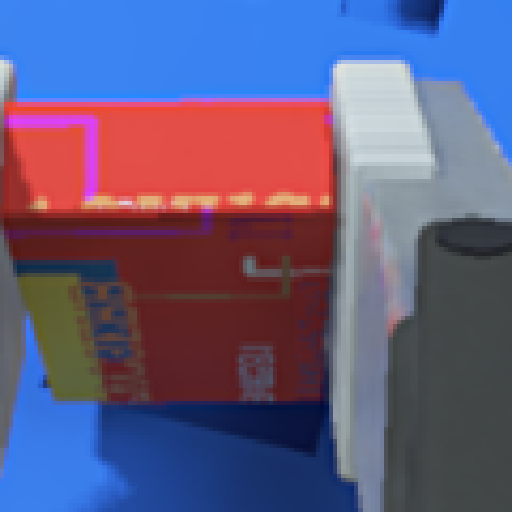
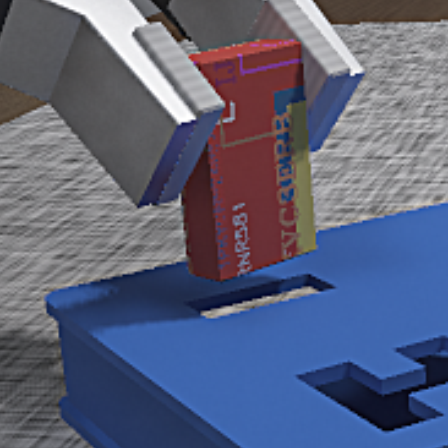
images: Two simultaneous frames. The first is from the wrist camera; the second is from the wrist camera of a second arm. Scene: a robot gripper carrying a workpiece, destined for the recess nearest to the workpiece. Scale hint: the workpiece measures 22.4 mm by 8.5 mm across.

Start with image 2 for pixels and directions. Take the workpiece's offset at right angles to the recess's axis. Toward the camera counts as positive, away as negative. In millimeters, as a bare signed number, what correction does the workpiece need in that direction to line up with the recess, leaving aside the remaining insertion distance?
1.2

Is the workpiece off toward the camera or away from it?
away

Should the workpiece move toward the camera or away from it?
toward

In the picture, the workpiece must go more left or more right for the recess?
More right
